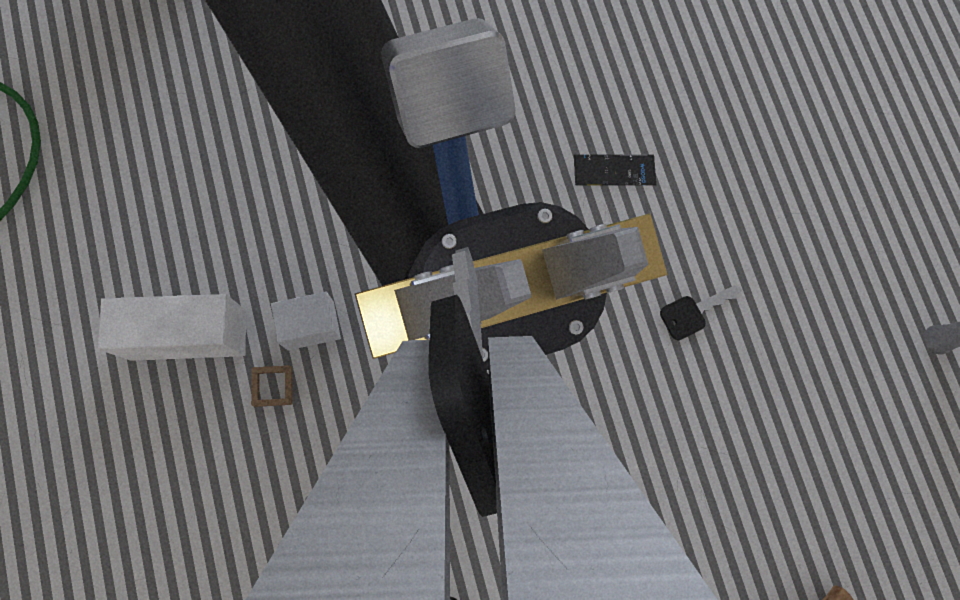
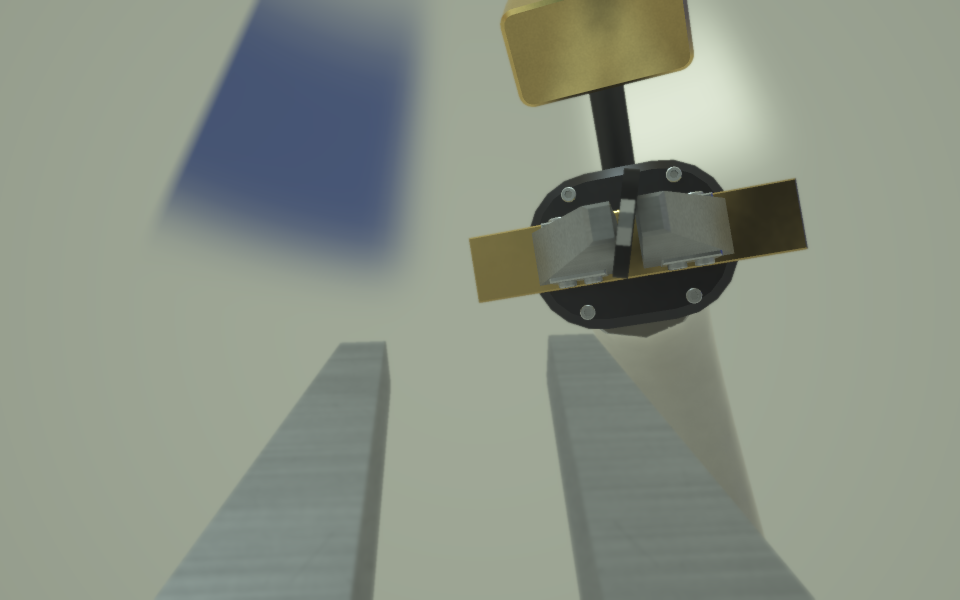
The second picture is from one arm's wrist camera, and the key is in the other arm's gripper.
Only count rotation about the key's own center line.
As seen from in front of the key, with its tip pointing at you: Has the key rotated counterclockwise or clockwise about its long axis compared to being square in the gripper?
clockwise
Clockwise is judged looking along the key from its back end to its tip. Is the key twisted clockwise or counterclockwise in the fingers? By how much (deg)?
counterclockwise, 15 deg
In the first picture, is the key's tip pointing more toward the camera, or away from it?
away
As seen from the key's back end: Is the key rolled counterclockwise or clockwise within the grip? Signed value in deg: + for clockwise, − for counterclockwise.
-15
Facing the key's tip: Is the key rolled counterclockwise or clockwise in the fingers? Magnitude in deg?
clockwise, 15 deg
